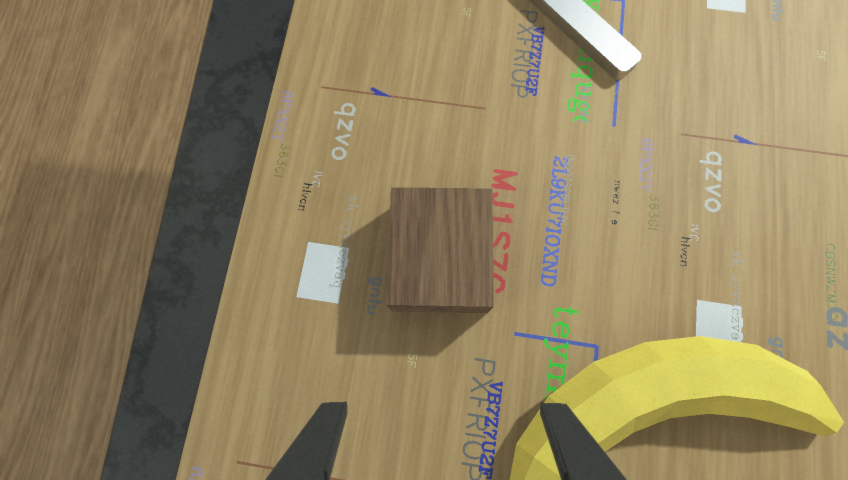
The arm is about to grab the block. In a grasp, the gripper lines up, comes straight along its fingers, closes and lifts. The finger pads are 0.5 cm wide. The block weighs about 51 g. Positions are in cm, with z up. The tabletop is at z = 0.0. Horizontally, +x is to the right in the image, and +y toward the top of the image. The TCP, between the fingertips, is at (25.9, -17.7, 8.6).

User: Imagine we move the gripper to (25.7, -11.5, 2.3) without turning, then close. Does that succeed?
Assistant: Yes.

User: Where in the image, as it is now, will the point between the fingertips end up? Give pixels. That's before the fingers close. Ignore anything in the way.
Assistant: (435, 265)

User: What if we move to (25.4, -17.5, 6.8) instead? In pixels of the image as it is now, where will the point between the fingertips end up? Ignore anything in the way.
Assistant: (428, 397)

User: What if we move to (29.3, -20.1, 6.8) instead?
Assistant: (537, 473)
